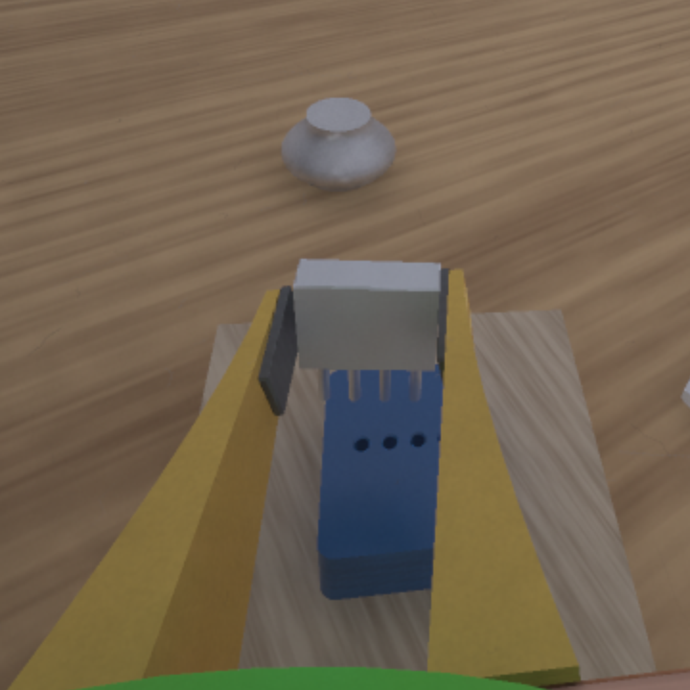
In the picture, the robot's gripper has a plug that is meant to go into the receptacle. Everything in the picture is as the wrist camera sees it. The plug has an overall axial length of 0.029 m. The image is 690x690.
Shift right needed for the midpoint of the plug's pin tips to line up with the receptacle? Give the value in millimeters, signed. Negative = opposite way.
6
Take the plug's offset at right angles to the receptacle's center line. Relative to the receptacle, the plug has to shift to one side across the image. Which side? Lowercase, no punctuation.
right
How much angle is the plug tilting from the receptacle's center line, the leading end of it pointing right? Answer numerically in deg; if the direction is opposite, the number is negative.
1
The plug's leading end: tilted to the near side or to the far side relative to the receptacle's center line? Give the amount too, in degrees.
0°
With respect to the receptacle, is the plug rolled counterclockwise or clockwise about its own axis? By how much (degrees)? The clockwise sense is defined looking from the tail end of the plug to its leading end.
Clockwise, 5°
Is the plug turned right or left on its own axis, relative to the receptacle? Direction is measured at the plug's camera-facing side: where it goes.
Left
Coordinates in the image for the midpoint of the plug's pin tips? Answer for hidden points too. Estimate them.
(370, 396)
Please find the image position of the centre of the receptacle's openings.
(403, 440)
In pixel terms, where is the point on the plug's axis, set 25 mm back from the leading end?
(369, 292)
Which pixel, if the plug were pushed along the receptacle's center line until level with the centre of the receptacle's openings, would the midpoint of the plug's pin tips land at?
(369, 447)
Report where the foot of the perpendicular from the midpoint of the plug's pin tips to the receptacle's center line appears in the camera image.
(406, 390)
